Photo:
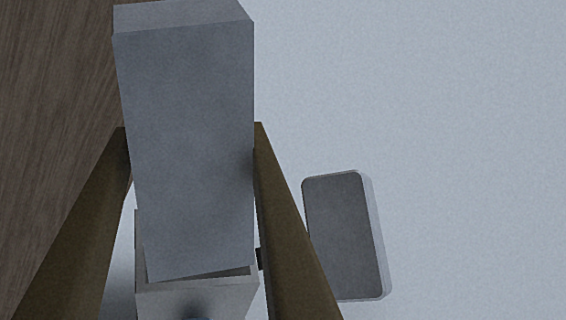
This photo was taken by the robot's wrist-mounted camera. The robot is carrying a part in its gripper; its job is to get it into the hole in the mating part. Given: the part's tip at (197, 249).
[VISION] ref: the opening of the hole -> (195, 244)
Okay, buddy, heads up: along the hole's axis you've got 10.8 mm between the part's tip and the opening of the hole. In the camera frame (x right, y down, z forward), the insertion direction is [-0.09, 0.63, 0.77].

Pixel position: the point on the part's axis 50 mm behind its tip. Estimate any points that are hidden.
(187, 125)
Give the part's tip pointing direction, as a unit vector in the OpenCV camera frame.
[0.04, 0.87, 0.49]
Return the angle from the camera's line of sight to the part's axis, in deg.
43°
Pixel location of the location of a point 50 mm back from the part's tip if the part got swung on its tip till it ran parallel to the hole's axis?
(208, 173)
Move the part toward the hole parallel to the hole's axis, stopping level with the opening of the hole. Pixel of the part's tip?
(195, 261)
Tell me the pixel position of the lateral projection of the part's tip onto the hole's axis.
(196, 231)
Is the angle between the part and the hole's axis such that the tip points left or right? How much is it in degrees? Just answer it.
Right, 9°
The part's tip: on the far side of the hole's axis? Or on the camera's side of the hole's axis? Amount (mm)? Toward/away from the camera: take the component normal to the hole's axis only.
Camera's side, 6.4 mm
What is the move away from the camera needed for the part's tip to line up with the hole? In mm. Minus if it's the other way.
6.4
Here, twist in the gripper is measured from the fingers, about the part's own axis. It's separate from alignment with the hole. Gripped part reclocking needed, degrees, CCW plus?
-10°
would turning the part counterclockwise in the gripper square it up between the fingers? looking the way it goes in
no
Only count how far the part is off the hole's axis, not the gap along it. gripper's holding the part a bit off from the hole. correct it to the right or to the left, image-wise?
to the left
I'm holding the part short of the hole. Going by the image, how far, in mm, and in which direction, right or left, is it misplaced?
1.0 mm, right
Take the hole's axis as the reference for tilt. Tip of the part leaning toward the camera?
Yes
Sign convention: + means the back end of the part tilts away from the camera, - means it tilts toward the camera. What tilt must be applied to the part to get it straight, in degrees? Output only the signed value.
-20
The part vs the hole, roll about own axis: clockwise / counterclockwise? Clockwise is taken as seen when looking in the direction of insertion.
Counterclockwise
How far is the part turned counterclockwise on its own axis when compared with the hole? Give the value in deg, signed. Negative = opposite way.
4
